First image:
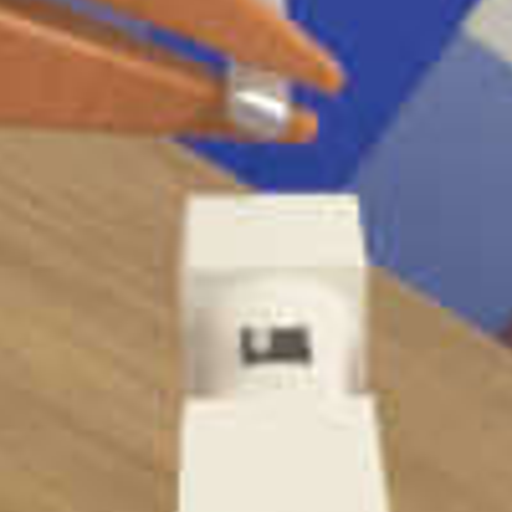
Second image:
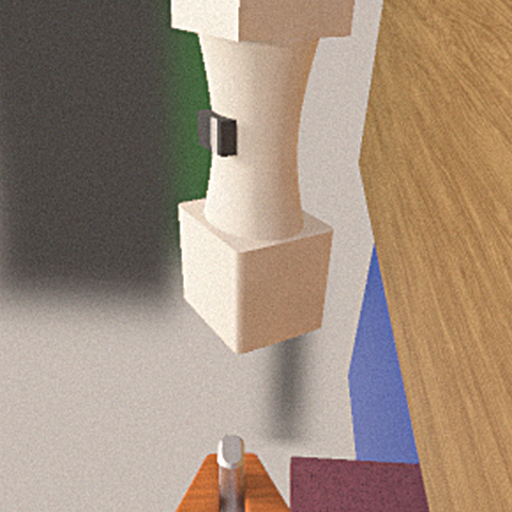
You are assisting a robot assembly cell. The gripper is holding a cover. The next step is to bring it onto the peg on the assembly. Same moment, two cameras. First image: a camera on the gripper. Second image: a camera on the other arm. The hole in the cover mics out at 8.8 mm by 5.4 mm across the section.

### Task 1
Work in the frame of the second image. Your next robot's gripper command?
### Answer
Roll the cover 28° clockwise, as seen from its rear end. Move the cover 3.2 mm to the left and 3.3 mm toward the viewer. Then slide it straight on.
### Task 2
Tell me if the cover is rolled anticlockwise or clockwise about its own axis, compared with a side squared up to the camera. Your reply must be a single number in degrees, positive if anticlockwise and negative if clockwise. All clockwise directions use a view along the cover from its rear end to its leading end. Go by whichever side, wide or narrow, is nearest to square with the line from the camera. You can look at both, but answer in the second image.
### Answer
31
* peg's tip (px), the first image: (257, 117)
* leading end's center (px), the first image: (272, 255)
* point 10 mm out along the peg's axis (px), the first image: (258, 151)
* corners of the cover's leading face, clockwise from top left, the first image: (183, 196), (356, 191), (355, 311), (191, 316)
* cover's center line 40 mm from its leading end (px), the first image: (281, 487)
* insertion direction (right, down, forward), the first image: [-0.06, -0.50, 0.86]
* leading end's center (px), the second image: (250, 312)
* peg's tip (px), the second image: (231, 448)
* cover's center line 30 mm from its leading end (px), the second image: (255, 95)
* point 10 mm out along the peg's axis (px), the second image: (230, 408)
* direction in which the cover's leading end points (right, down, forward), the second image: [-0.01, 0.79, 0.61]
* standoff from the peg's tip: 27.1 mm
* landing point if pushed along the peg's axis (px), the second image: (248, 435)
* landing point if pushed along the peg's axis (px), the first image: (269, 150)
